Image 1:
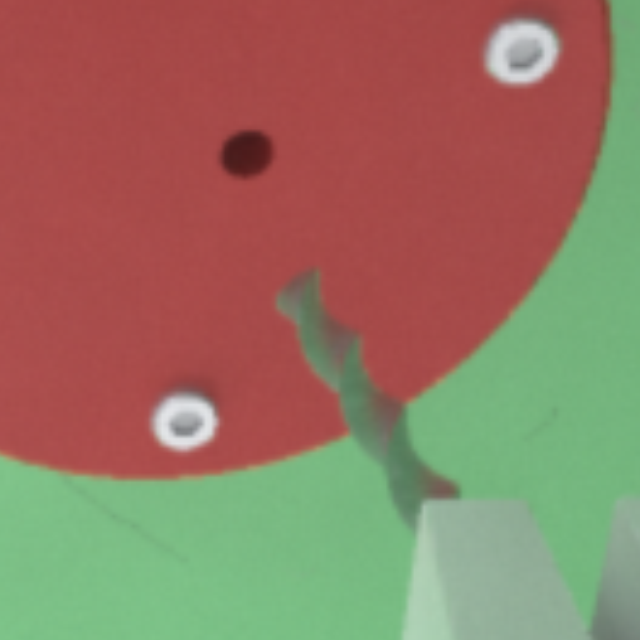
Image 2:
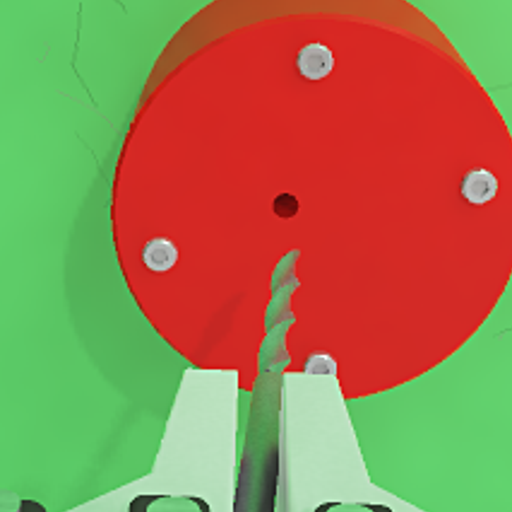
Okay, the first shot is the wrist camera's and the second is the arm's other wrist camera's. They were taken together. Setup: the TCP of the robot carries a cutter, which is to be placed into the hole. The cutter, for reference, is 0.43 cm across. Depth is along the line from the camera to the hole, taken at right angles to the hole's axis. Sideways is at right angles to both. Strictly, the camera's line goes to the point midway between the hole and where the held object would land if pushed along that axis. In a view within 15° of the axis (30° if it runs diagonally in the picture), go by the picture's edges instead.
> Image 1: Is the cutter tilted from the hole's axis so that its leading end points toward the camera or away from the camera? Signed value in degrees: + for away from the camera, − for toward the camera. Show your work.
Leading end at (298, 287)
20 mm back along its center line: (377, 416)
If it were straight, that would be at (351, 428)
The difference has a component of 1.9 px toward the camera
At about 11.92 px/mm, that's 1.9 / 11.92 = 0.2 mm
Its rear end leans asin(0.2 / 20) = 1° that way, so its leading end points away from the camera
Answer: 1

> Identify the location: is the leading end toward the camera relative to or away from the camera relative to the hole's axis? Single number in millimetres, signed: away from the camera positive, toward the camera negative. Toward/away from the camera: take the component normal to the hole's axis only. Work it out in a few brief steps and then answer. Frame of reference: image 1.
Image 1: leading end at (298, 287), hole at (247, 154)
Image 2: leading end at (288, 259), hole at (285, 205)
Let g be the gap along the axis, d the offset away from image 1's camera, and s the offset to the right in image 1
s ≈ 0.0 mm
In image 1 it looks 10.9 mm out along the axis: 0.47 g + 0.88 d = 10.9
In image 2 it looks 8.0 mm out along the axis: 0.35 g - 0.89 d + 0.27 s = 8.0
Solving: g = 23.0 mm, d = 0.1 mm
Answer: 0.1

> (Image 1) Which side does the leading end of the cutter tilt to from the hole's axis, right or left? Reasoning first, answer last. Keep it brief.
Leading end at (298, 287)
20 mm back along its center line: (377, 416)
If it were straight, that would be at (351, 428)
The difference has a component of 28.1 px right
At about 14.88 px/mm, that's 28.1 / 14.88 = 1.9 mm
Its rear end leans asin(1.9 / 20) = 5° that way, so its leading end points left
Answer: left

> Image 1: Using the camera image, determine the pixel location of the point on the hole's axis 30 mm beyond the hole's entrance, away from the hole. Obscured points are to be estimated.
(316, 334)

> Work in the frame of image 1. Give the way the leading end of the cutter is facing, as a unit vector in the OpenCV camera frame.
[-0.07, -0.49, 0.87]

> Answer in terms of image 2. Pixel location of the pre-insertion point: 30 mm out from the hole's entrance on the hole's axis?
(290, 278)

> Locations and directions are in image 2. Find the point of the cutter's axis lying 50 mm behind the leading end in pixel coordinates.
(261, 454)

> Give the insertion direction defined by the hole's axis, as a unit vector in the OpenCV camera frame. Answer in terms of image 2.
[0.02, -0.28, 0.96]

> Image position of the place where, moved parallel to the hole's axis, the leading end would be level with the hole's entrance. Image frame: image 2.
(285, 205)

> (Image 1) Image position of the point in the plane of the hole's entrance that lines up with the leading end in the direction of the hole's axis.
(247, 154)

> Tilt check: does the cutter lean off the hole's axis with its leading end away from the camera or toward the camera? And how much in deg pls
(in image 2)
toward, 2°

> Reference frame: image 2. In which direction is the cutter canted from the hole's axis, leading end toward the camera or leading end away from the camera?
toward
